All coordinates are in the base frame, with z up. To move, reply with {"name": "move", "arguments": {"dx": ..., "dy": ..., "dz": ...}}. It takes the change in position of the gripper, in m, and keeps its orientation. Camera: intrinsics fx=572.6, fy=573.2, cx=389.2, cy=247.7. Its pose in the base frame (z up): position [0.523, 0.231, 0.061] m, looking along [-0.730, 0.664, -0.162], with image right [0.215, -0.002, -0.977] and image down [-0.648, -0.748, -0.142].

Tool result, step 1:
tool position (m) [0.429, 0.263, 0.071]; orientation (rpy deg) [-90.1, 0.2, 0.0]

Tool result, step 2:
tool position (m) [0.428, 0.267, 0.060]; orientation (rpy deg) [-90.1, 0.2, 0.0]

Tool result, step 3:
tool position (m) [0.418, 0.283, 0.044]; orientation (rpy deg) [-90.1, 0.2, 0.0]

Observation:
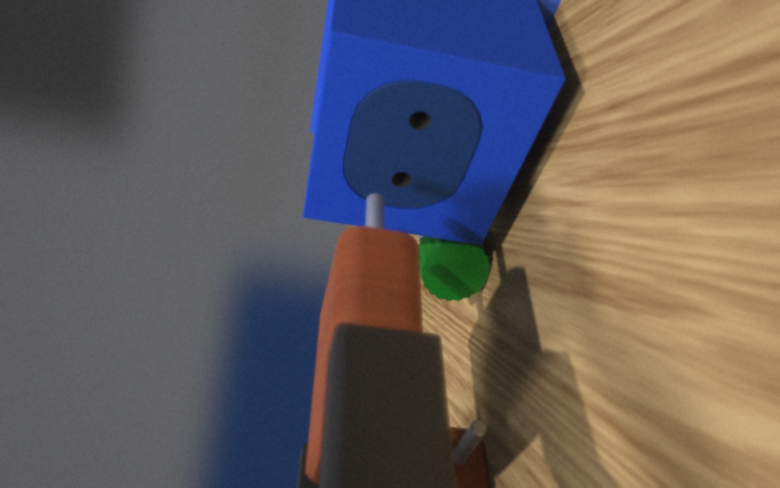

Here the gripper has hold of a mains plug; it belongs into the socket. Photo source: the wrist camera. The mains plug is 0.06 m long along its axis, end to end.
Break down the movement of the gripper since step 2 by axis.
[-0.010, 0.016, -0.016]
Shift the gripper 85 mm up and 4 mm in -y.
{"name": "move", "arguments": {"dx": 0.000, "dy": -0.004, "dz": 0.085}}
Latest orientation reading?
[-90.1, 0.2, 0.0]
